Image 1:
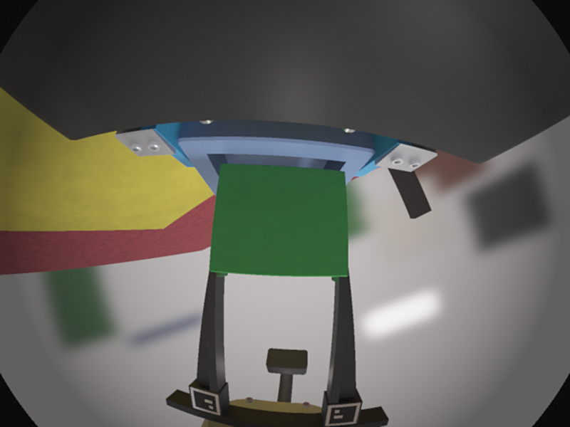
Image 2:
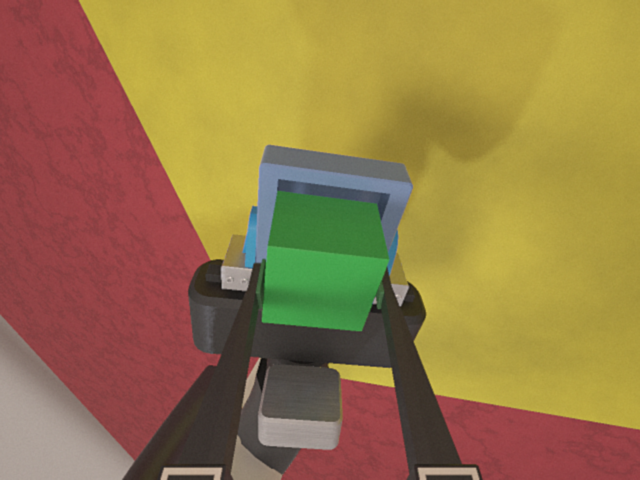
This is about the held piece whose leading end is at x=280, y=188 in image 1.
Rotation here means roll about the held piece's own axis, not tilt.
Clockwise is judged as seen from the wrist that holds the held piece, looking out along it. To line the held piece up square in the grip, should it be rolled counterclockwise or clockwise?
counterclockwise

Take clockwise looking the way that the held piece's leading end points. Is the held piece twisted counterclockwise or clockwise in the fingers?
clockwise

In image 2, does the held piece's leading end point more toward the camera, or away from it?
away

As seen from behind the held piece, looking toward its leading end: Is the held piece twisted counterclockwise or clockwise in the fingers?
clockwise

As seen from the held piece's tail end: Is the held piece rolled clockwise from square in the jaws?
yes
